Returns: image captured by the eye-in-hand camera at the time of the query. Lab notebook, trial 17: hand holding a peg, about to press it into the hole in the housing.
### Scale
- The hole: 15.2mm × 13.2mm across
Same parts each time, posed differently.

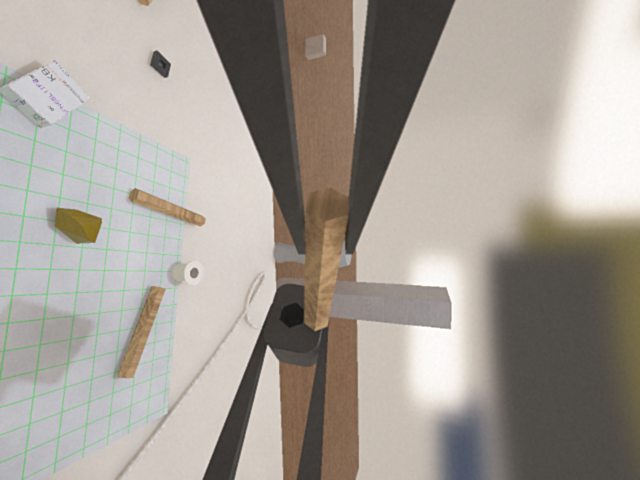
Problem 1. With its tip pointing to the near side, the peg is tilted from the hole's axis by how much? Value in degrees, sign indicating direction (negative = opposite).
4.5

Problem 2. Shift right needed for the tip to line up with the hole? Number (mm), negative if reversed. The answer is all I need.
-13.2
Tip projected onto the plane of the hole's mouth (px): [316, 319]
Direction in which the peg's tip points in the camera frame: [-0.05, 0.61, 0.79]

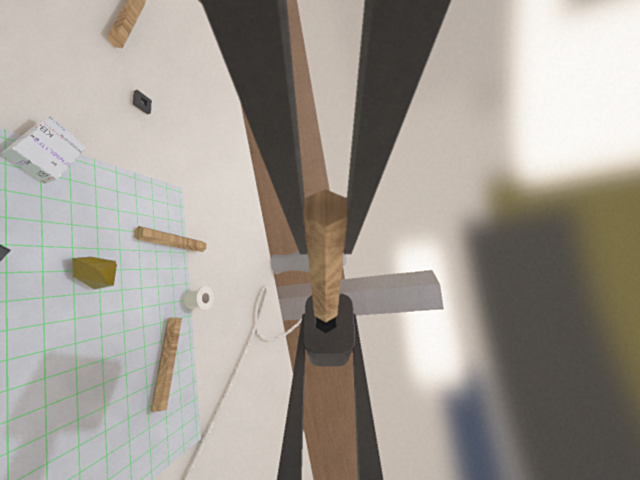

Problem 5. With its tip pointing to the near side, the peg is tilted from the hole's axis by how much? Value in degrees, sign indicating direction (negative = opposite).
0.0

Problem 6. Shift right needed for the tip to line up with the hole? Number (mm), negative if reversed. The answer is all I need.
0.0
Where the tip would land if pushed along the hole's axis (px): [325, 320]
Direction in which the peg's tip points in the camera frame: [0.02, 0.54, 0.84]

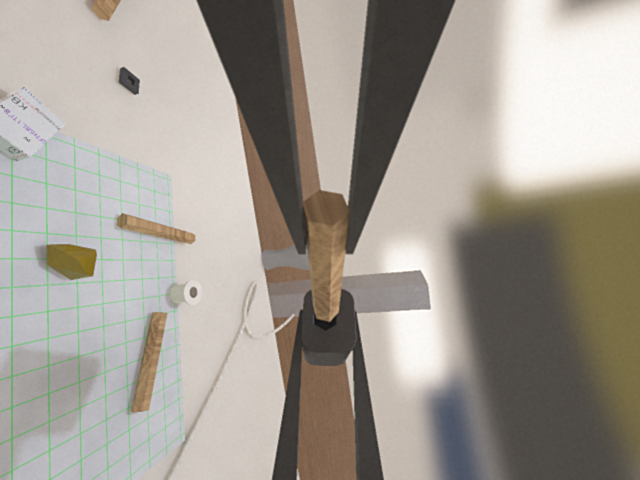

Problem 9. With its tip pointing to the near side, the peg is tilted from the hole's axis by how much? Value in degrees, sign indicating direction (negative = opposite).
-0.1

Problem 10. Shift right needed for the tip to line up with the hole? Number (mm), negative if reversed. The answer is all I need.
0.4
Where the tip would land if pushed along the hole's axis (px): [325, 314]
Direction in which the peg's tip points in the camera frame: [0.02, 0.54, 0.84]

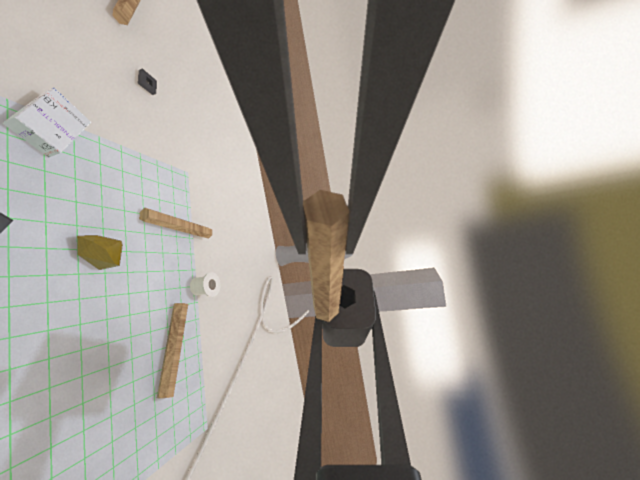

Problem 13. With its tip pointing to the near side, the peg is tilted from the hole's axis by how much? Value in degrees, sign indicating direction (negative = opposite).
0.0

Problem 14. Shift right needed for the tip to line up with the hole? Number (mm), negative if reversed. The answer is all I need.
10.2
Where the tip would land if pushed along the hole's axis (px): [325, 312]
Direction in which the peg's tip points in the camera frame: [0.02, 0.54, 0.84]

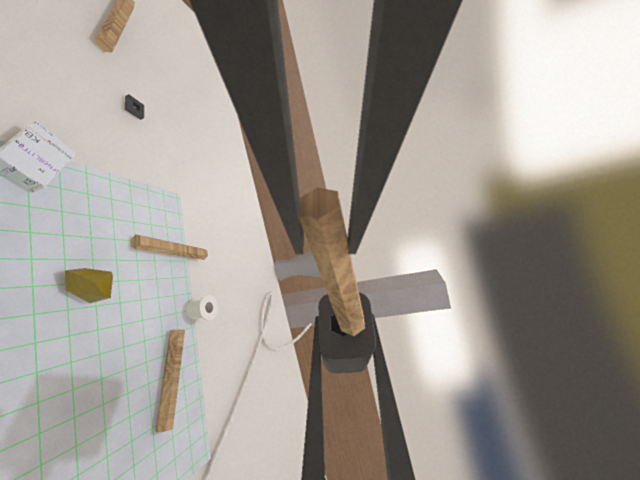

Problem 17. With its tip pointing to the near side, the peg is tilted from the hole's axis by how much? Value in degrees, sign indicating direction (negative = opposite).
4.6

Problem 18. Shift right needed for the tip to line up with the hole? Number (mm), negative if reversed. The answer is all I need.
-5.7
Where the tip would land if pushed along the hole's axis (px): [351, 327]
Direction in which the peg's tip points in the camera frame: [0.21, 0.63, 0.74]
